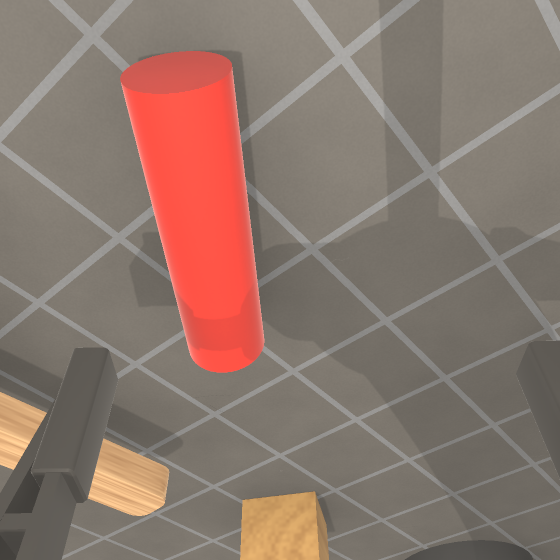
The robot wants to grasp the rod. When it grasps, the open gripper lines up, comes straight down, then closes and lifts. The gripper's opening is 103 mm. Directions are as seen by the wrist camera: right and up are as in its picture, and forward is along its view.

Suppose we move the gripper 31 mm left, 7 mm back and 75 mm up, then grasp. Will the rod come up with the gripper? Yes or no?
Yes
